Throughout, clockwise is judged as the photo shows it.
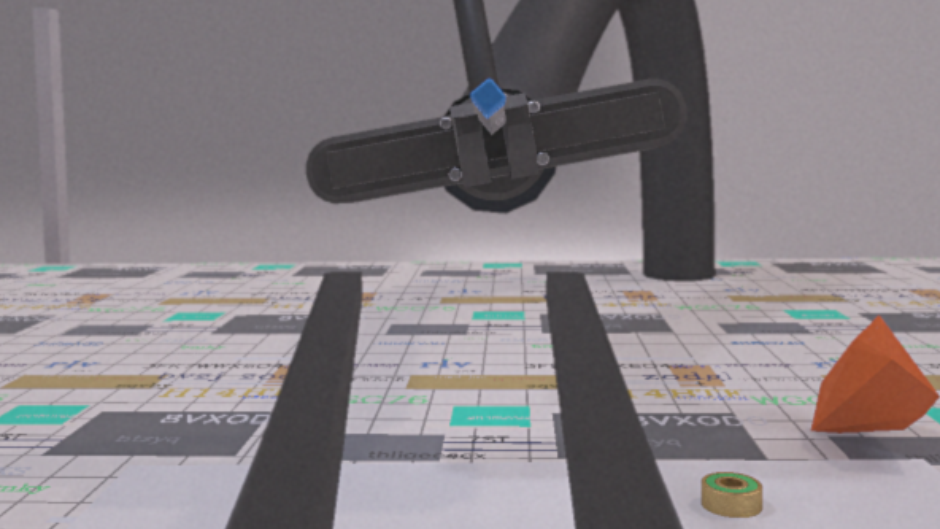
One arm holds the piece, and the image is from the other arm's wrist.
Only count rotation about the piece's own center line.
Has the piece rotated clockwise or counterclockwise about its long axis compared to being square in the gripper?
Counterclockwise
